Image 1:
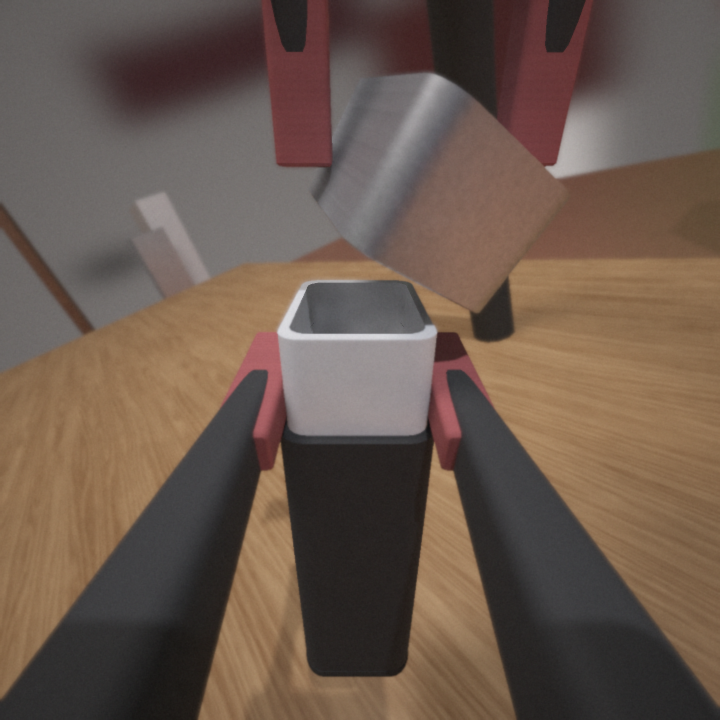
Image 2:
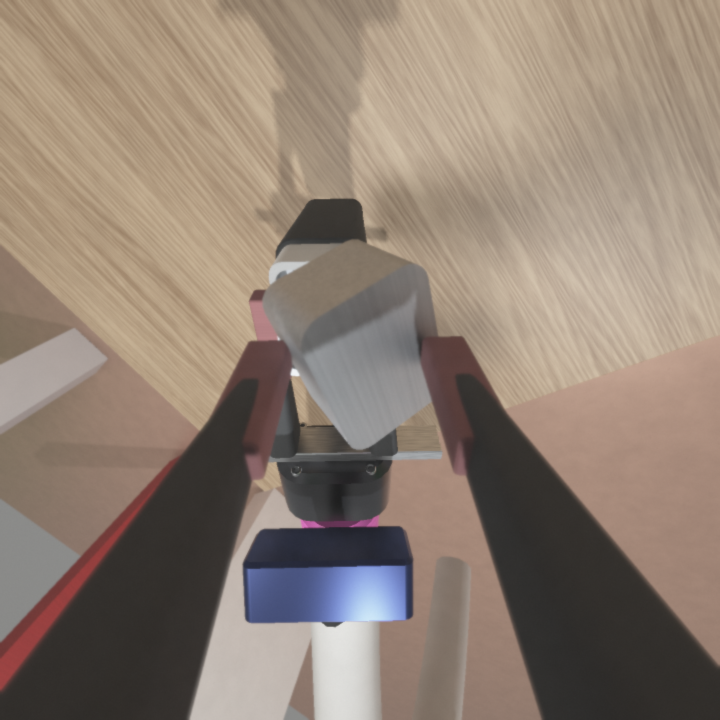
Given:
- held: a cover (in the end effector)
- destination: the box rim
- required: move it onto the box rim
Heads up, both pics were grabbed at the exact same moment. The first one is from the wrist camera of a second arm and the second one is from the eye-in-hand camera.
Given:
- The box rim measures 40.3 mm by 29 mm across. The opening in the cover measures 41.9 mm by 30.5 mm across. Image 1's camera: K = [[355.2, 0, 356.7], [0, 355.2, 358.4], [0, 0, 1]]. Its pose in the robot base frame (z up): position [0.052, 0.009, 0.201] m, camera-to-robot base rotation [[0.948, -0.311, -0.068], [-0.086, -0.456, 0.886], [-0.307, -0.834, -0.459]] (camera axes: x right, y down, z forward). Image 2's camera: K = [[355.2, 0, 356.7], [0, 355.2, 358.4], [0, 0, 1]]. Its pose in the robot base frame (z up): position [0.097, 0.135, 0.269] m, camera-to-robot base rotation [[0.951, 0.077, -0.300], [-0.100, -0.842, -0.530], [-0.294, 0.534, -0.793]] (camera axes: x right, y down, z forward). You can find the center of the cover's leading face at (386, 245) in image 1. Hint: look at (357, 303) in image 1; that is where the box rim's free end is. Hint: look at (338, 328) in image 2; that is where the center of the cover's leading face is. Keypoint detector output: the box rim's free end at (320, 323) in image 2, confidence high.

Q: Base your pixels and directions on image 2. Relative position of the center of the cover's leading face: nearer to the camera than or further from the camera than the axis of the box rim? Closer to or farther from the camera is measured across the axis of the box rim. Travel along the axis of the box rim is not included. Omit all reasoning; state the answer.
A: Nearer
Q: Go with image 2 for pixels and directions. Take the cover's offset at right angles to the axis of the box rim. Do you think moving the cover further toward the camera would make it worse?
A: Yes
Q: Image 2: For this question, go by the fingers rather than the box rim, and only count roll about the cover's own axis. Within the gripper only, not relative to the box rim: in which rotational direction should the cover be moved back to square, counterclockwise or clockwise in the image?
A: Clockwise
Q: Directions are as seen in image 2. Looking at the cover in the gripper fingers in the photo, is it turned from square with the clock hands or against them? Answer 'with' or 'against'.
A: against
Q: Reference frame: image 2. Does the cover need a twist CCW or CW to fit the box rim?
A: It needs an 18° twist CW.
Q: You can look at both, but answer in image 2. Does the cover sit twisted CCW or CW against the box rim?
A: It sits twisted 18° CCW.
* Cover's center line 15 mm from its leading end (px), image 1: (426, 179)
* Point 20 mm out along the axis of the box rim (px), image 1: (357, 205)
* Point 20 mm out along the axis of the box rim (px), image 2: (315, 355)
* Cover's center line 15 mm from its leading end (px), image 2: (366, 351)
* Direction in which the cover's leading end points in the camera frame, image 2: [-0.52, -0.46, 0.72]
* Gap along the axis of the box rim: 11.6 mm
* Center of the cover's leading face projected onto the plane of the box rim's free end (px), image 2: (339, 311)
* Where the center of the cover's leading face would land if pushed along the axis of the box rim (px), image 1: (384, 297)
